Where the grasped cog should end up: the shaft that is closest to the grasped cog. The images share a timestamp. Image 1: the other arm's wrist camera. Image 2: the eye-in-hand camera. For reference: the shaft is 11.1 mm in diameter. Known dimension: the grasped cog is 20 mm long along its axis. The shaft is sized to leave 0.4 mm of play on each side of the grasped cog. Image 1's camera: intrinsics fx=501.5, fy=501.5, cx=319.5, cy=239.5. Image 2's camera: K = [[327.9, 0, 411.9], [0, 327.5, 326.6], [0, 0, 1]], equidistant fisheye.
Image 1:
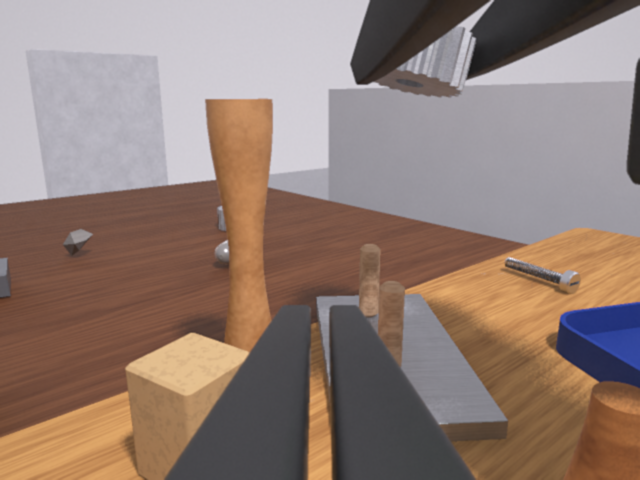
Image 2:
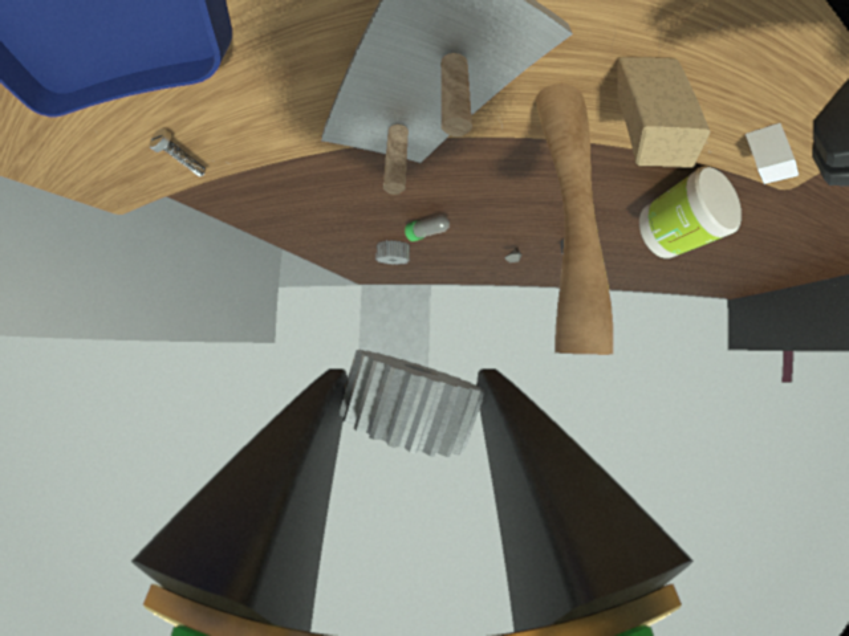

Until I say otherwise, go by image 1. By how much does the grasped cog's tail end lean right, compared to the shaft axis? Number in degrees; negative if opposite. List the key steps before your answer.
Leading end at (409, 83)
10 mm back along its center line: (415, 58)
If it were straight, that would be at (410, 57)
The difference has a component of 5.1 px right
At about 2.52 px/mm, that's 5.1 / 2.52 = 2.0 mm
Its tail end leans asin(2.0 / 10) = 12° that way, so its leading end points left
Answer: 12

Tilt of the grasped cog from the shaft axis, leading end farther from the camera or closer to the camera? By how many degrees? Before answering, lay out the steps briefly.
If it were straight, the grasped cog would be seen about 92° from end-on
It's seen about 101° from end-on
Its tail end leans 101 - 92 = 9° farther from the camera, so its leading end points closer to the camera
Answer: 9 degrees closer

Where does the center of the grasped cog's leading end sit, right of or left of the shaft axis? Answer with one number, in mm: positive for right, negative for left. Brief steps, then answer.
Leading end at (409, 83), shaft at (392, 283)
Gap along the axis ≈ 82.9 mm
Pushed straight on, it lands at (401, 275)
Its miss has a component of 8.5 px right
Scale that way ≈ 2.29 px/mm
Offset = 8.5 / 2.29 = 3.7 mm
Answer: 3.7

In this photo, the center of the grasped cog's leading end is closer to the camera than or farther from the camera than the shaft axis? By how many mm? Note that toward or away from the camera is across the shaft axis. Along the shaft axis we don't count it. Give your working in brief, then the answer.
Image 1: leading end at (409, 83), shaft at (392, 283)
Image 2: leading end at (420, 369), shaft at (456, 131)
Let g be the gap along the axis, d the offset away from image 1's camera, and s the offset to the right in image 1
s ≈ 3.7 mm
In image 1 it looks 81.6 mm out along the axis: 0.94 g + 0.35 d = 81.6
In image 2 it looks -10.5 mm across the axis (right is positive): -0.71 d - 0.7 s = -10.5
Solving: g = 82.7 mm, d = 11.1 mm
Answer: 11.1 mm farther
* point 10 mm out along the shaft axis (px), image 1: (393, 261)
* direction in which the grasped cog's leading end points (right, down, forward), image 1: [-0.22, 0.97, 0.13]
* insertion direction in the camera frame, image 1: [0.00, 0.96, 0.27]
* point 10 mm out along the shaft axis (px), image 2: (457, 153)
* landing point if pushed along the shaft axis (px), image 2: (428, 139)

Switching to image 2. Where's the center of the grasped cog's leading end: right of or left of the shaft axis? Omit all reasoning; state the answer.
left

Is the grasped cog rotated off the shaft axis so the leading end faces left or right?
right

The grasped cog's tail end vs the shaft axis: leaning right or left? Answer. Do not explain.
left
